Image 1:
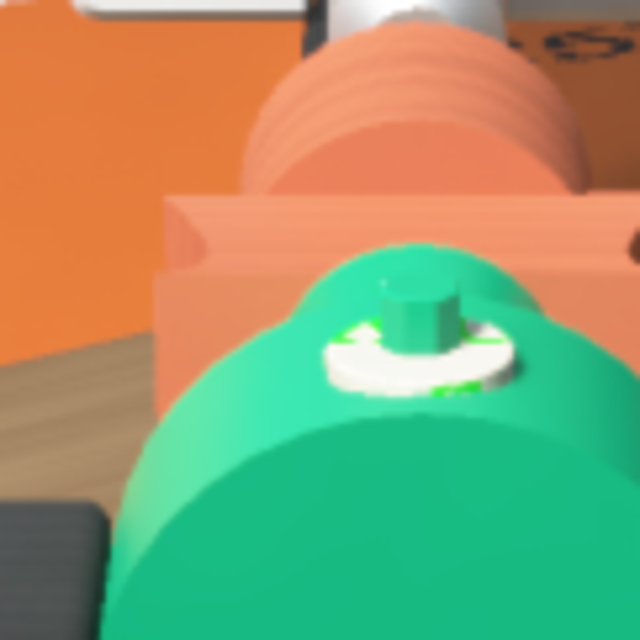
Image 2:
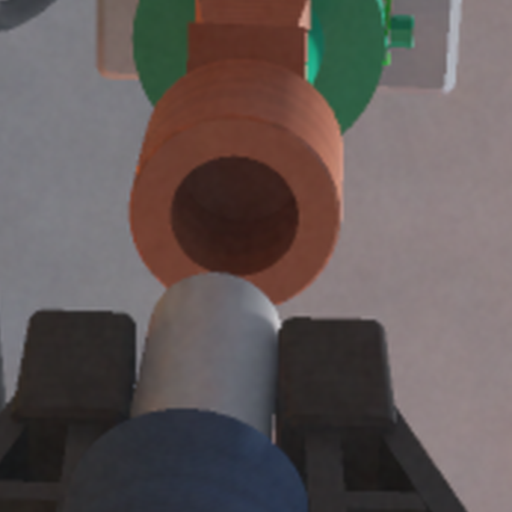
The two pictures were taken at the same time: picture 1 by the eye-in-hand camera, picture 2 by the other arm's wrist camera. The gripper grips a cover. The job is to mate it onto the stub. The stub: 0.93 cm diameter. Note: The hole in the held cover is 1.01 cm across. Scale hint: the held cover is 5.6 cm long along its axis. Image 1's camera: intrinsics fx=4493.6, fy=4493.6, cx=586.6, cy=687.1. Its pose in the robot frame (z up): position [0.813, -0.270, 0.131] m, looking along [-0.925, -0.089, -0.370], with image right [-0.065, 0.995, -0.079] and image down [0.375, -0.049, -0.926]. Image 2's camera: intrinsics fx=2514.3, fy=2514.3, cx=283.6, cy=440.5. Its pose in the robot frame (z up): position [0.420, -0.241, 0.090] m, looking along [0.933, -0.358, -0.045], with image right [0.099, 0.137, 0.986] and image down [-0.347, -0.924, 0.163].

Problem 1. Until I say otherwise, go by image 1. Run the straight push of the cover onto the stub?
Yes. It's lined up and straight, so push it straight on.
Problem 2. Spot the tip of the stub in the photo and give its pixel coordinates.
(416, 56)
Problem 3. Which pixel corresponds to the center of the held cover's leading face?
(417, 189)
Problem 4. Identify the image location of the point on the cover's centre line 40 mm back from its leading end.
(420, 537)
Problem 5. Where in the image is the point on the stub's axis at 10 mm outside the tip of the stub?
(416, 119)
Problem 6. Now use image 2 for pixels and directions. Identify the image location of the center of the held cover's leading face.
(234, 216)
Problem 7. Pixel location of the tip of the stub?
(216, 323)
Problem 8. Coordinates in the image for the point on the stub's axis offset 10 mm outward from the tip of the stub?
(224, 268)
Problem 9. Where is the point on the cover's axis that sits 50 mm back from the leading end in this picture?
(261, 25)
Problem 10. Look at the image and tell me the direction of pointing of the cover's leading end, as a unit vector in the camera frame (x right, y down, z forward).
[-0.03, 0.45, -0.89]
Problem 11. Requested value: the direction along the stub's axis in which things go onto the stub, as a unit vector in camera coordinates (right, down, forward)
[-0.04, 0.44, -0.90]
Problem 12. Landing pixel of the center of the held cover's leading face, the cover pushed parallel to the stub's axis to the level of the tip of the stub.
(218, 323)
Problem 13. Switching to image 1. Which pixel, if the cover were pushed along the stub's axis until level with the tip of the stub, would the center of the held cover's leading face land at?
(416, 53)
